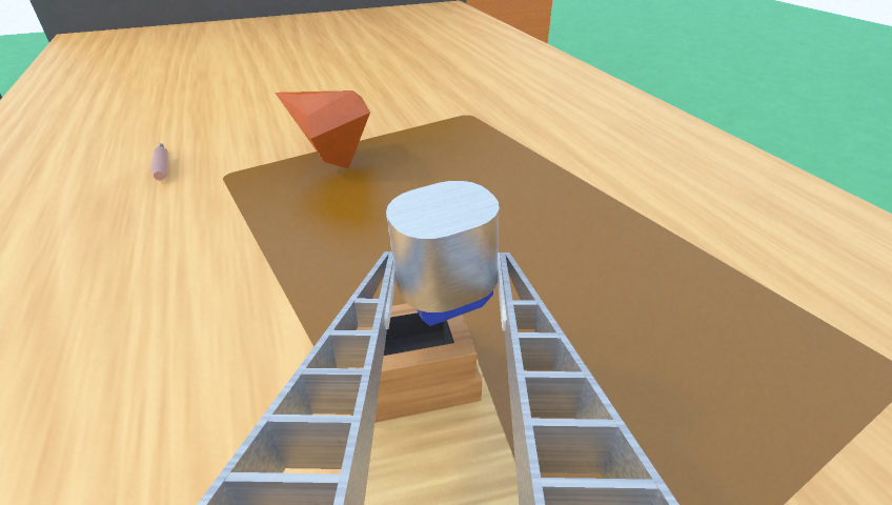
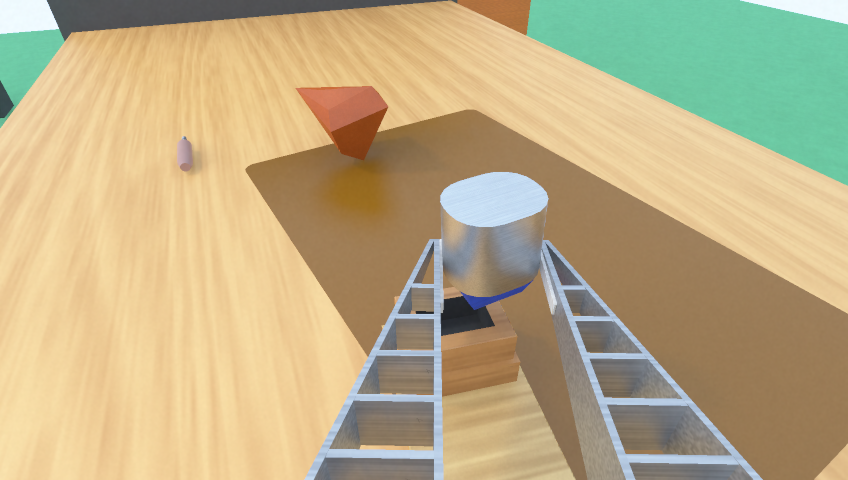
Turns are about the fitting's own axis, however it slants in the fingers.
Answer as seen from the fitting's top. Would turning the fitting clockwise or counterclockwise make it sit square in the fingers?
Clockwise

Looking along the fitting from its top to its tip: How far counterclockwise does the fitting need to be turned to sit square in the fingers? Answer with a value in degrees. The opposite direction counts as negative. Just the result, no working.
-26
